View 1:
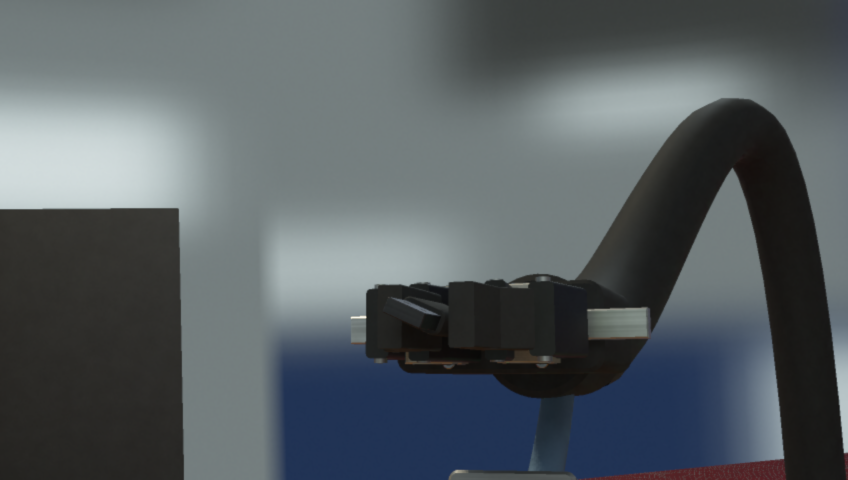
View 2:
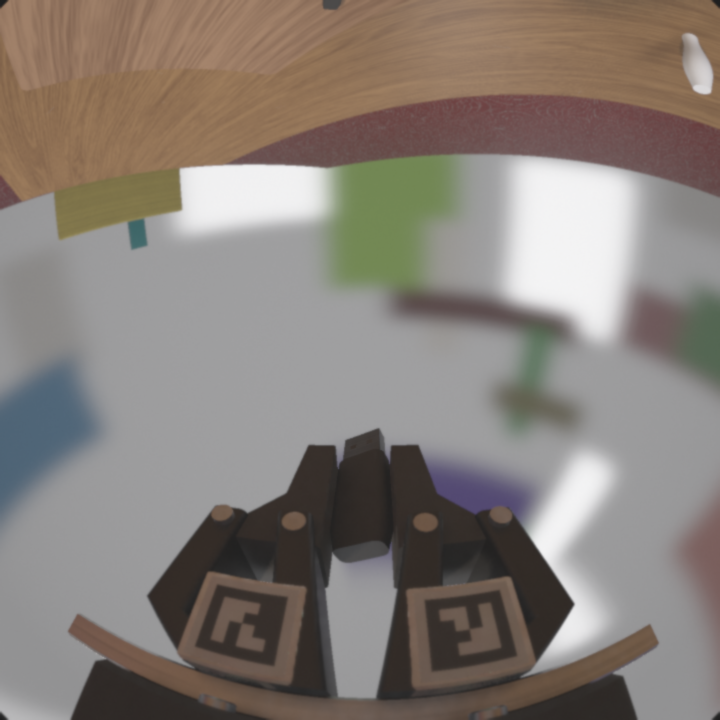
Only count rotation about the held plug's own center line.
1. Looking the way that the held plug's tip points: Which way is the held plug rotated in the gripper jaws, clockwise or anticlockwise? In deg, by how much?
Anticlockwise, 24°
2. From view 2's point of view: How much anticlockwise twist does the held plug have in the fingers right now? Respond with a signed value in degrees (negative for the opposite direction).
24
